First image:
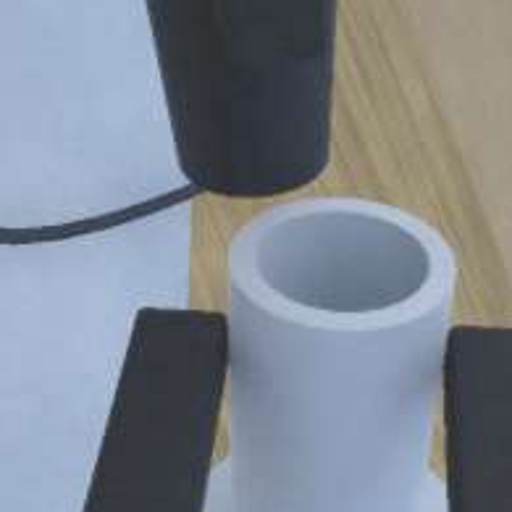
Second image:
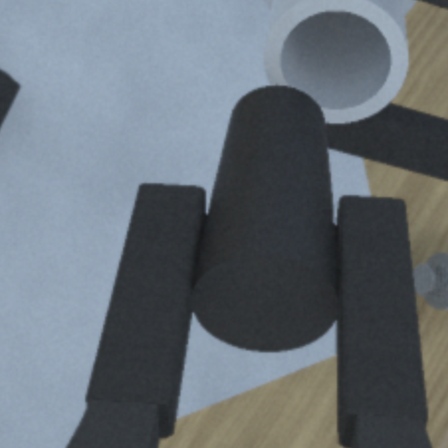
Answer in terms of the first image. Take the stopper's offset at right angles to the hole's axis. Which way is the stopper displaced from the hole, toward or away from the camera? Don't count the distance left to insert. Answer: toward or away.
away
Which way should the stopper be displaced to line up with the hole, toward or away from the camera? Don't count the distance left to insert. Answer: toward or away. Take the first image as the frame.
toward
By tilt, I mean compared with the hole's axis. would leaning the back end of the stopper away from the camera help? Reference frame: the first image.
yes
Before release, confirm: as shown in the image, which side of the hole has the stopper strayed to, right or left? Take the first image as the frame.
Left
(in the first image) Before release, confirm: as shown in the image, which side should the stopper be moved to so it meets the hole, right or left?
Right
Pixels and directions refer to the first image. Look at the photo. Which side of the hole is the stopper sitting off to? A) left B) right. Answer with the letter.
A
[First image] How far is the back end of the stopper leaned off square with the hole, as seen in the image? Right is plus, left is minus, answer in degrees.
-4°
